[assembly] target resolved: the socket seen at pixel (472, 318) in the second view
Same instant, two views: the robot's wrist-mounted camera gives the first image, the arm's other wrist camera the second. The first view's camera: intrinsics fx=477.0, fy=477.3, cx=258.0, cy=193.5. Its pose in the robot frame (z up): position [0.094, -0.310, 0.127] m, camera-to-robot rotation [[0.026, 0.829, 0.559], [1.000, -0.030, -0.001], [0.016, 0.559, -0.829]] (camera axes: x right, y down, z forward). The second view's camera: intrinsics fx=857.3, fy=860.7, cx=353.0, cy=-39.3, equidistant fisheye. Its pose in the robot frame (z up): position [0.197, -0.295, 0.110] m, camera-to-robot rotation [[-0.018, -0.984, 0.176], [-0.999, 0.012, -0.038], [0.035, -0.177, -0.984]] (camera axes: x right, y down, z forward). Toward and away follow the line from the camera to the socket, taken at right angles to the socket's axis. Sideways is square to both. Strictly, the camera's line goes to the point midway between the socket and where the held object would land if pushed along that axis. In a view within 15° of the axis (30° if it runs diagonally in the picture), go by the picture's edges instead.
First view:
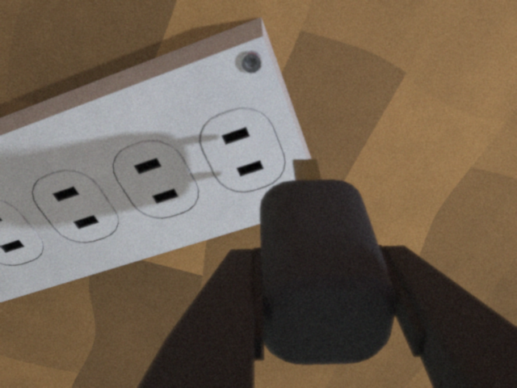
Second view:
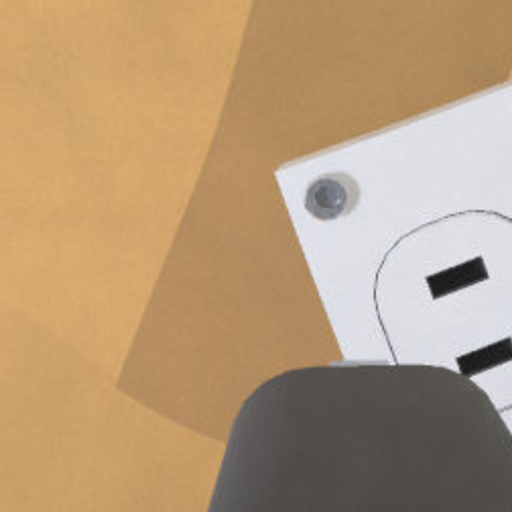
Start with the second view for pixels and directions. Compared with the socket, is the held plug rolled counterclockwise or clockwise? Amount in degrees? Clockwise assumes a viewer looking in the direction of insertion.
19 degrees clockwise
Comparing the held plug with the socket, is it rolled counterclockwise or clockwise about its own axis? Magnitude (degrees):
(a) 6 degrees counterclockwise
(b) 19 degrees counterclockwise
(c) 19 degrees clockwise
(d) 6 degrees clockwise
c
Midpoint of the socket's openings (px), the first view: (243, 152)
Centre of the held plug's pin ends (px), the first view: (303, 181)
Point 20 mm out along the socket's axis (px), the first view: (242, 186)
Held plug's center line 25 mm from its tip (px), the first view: (313, 240)
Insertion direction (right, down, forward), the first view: [-0.02, -0.56, 0.83]
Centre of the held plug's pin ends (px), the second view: (359, 419)
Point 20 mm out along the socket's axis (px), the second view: (501, 356)
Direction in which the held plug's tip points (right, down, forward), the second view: [-0.04, 0.18, 0.98]
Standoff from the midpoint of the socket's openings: 25.6 mm
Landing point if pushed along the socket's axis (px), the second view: (351, 356)
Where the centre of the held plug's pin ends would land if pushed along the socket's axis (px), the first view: (295, 137)
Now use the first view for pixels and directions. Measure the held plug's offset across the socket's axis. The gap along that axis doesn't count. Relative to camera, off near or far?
Near
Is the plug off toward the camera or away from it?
toward
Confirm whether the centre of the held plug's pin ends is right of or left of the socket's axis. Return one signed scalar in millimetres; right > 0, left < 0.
17.1
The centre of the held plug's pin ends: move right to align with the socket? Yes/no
No
